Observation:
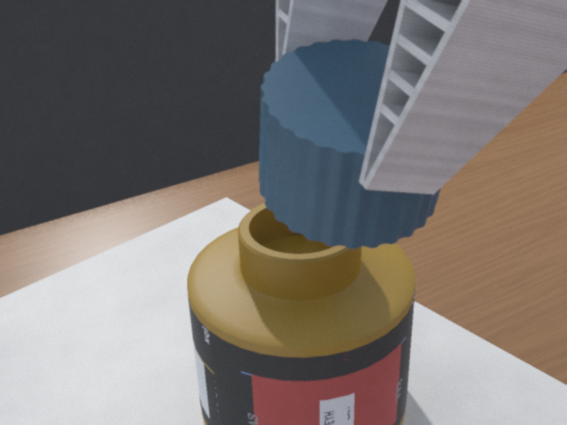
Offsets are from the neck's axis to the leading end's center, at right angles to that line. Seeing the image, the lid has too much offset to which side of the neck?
The right
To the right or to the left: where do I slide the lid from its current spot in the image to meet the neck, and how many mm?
To the left, 12.4 mm
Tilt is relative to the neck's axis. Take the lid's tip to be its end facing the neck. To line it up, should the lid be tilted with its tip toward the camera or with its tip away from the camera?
Tilt it 13.3° with its tip toward the camera.
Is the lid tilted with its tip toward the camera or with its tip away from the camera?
It's tilted 13.3° with its tip away from the camera.
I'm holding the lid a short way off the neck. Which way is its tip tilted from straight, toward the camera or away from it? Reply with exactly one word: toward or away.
away
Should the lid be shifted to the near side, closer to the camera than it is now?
No
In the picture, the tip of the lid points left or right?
left
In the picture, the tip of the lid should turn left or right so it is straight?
right
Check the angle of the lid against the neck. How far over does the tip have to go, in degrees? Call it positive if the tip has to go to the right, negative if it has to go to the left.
+4.6°
